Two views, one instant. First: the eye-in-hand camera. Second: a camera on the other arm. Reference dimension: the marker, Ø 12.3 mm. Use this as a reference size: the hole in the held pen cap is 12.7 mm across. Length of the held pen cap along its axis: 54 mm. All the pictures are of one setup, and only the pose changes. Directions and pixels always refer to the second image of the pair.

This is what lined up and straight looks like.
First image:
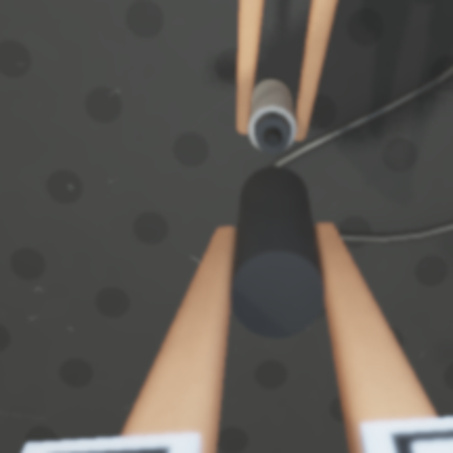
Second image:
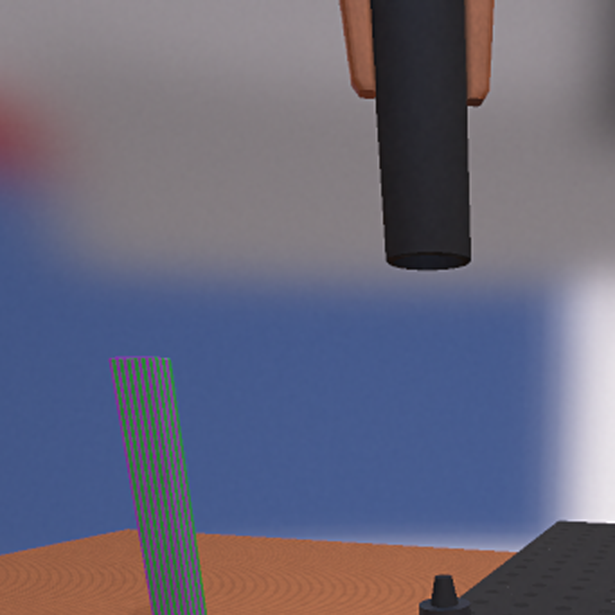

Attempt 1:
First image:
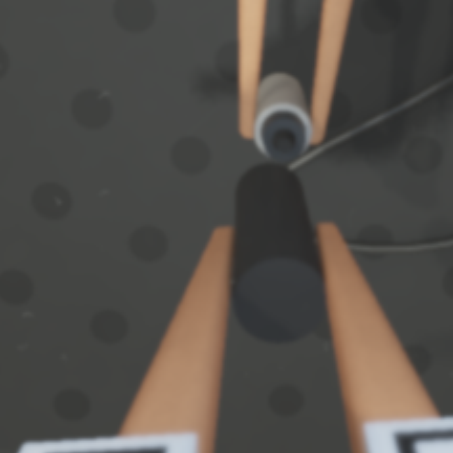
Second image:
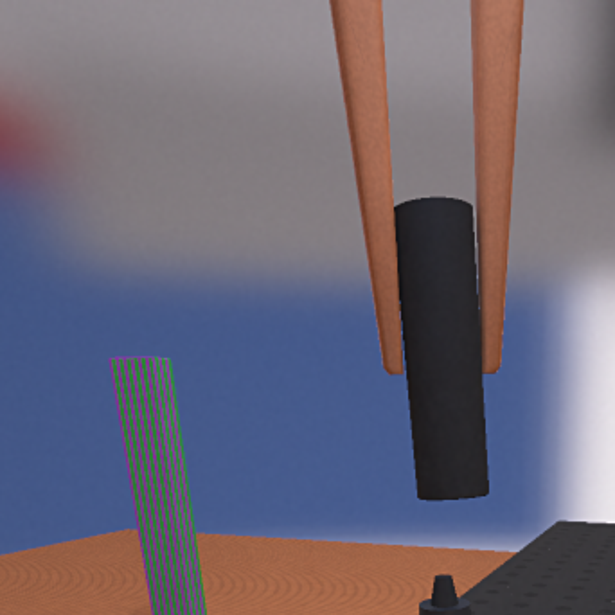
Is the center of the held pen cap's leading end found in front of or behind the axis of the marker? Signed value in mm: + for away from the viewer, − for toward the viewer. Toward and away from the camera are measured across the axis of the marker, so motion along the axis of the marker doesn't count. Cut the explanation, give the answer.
8.1

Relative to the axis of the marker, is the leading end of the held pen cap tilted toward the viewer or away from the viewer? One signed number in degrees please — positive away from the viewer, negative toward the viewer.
-2

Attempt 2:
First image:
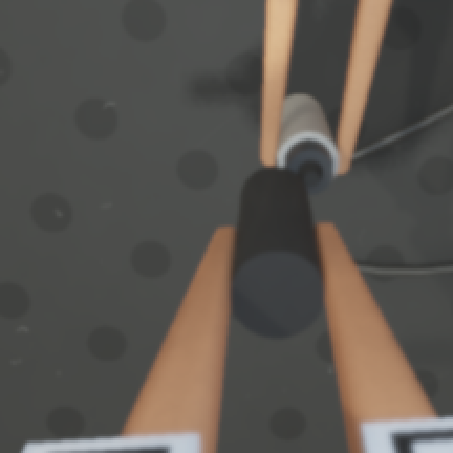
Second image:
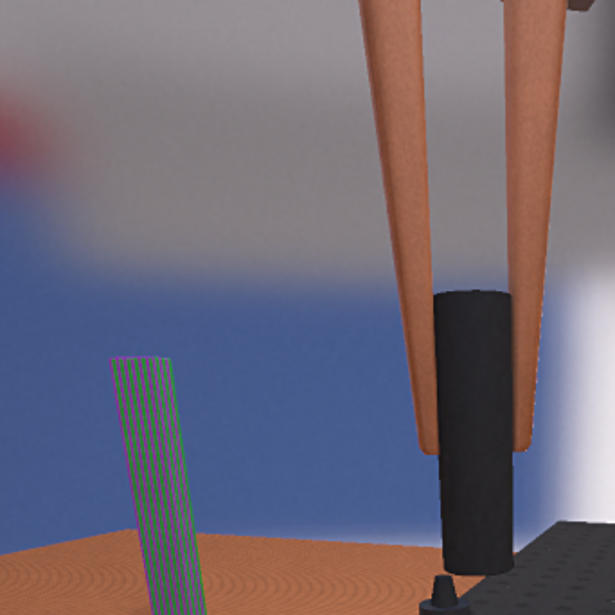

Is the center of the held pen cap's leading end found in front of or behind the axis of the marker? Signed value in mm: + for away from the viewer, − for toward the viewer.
5.7

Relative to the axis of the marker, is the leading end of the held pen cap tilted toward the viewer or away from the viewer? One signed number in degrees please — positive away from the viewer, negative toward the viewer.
0
